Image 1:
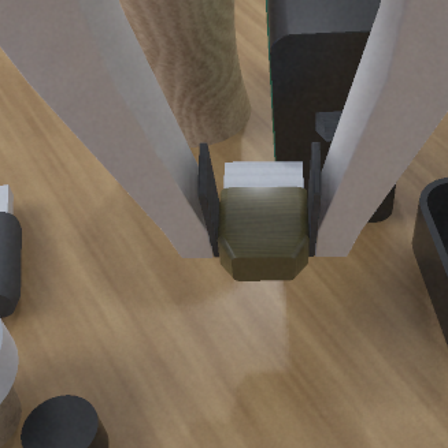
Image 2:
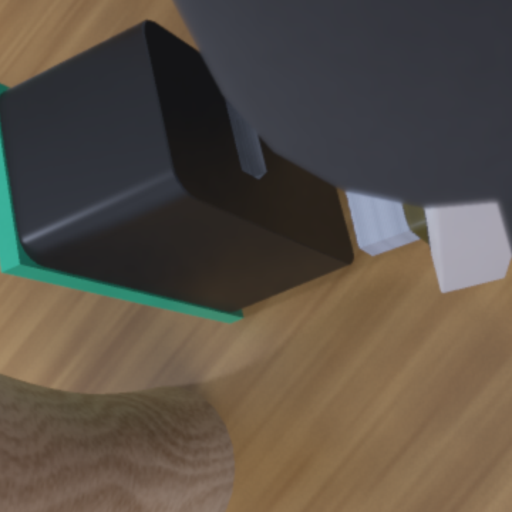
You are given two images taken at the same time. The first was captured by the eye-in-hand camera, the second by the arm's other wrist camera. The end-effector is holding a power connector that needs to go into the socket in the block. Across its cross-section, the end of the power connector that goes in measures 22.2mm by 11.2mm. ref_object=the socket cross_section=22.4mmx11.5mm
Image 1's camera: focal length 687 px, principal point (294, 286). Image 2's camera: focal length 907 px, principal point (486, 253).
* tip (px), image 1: (264, 175)
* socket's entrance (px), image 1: (351, 125)
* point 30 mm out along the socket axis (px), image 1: (361, 191)
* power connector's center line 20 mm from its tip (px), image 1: (264, 226)
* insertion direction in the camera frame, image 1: [-0.05, -0.78, 0.62]
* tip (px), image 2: (358, 207)
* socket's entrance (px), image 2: (245, 134)
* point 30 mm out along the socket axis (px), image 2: (361, 81)
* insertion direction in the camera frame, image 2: [-0.91, 0.36, 0.22]
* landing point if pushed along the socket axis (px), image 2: (271, 244)
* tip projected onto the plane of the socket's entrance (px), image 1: (262, 128)
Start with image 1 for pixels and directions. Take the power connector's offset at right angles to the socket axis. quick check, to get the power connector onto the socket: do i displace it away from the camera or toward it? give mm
away from the camera, 3 mm
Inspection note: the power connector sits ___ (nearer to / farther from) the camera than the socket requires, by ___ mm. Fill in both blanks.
Nearer to, 3 mm
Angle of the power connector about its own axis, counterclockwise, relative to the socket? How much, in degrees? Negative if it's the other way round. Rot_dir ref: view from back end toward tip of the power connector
-2
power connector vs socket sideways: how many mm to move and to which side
28 mm, right
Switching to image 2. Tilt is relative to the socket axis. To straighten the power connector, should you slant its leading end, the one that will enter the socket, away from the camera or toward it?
away
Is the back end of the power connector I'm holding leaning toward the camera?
No.
